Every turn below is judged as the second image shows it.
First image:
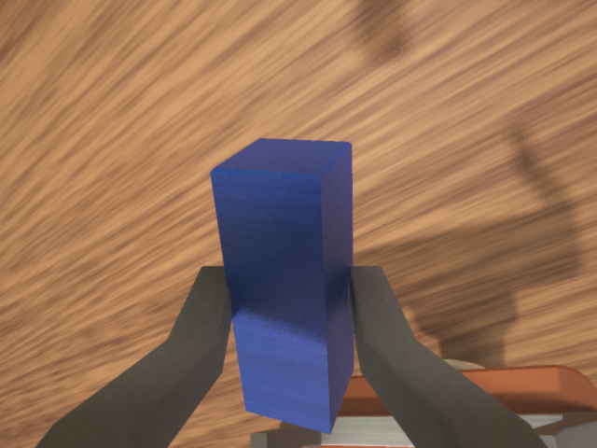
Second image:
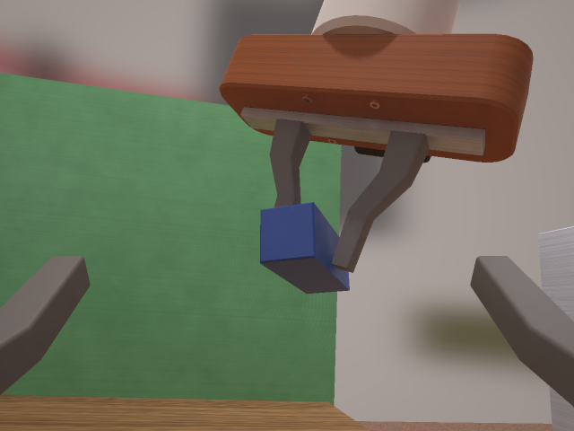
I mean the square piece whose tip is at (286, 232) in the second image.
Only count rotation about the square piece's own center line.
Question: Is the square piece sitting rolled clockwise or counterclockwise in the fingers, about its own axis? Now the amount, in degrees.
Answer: 21° counterclockwise

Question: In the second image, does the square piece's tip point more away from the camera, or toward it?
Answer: toward

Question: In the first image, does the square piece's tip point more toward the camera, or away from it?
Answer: away
